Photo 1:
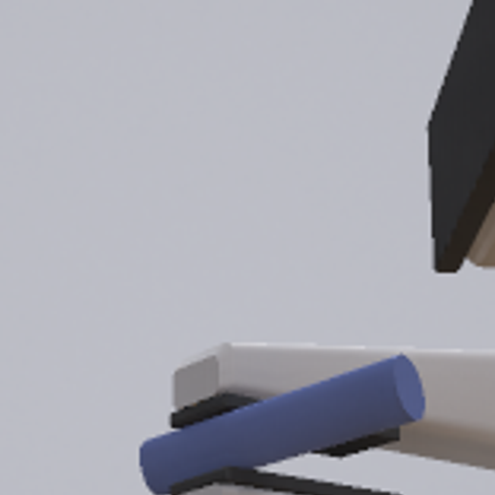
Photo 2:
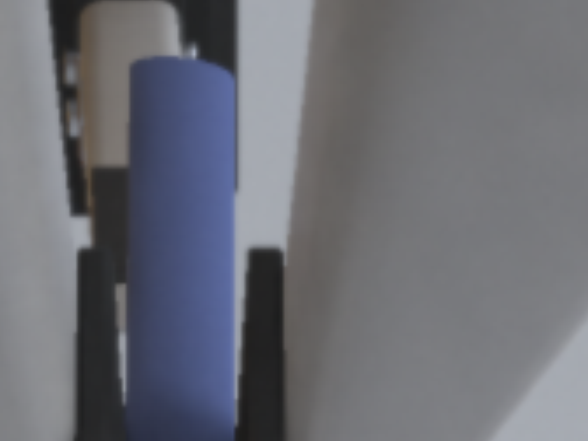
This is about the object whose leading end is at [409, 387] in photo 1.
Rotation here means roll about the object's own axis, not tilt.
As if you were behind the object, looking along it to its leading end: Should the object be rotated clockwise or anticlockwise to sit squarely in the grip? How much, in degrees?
17.4° anticlockwise
